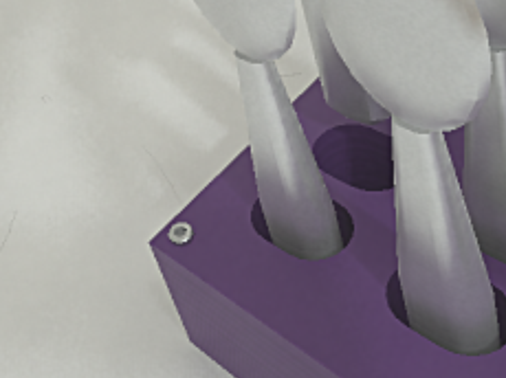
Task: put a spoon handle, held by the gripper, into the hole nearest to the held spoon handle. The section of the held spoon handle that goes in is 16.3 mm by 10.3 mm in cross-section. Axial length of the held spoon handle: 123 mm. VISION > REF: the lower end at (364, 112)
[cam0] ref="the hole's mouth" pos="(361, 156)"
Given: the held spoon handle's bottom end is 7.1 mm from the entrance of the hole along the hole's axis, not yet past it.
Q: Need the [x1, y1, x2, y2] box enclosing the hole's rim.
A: [312, 124, 414, 191]
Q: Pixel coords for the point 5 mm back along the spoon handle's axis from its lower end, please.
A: (360, 96)
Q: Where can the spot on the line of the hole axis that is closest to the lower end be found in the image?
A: (356, 133)
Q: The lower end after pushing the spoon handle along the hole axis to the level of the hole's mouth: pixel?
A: (369, 134)
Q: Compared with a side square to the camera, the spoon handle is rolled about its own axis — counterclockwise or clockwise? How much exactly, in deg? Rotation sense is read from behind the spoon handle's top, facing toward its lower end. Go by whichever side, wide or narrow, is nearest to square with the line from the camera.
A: Clockwise, 36°
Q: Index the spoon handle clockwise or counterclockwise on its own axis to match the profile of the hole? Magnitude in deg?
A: Clockwise, 7°
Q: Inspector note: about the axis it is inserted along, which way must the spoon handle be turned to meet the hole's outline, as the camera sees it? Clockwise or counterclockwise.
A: clockwise
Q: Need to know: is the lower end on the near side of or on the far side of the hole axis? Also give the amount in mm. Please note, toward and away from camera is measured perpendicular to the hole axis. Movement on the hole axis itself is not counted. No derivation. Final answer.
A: Far side, 6.1 mm
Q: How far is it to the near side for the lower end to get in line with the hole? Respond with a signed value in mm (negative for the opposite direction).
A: 6.1
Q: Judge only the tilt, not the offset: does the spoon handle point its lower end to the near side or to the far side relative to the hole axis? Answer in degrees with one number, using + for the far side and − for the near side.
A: 0
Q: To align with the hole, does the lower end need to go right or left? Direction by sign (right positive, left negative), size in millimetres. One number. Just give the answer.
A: -2.6
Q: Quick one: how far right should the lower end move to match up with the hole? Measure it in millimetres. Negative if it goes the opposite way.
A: -2.6
